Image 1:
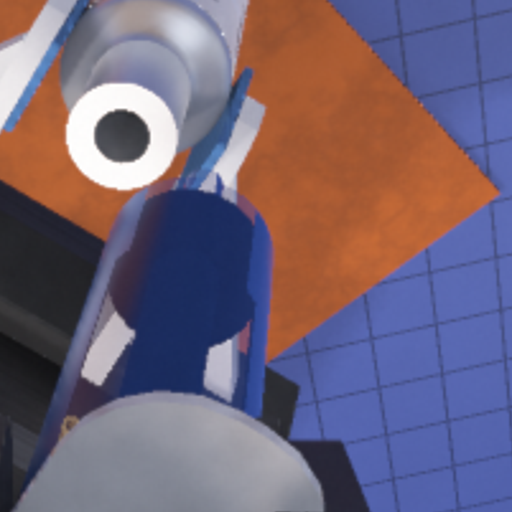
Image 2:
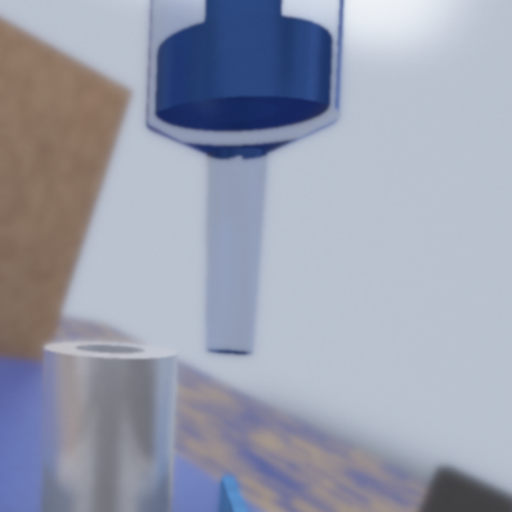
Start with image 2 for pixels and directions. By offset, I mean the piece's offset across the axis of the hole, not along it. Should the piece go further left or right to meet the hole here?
left
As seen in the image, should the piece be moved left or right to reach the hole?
Left
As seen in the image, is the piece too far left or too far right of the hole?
Too far right
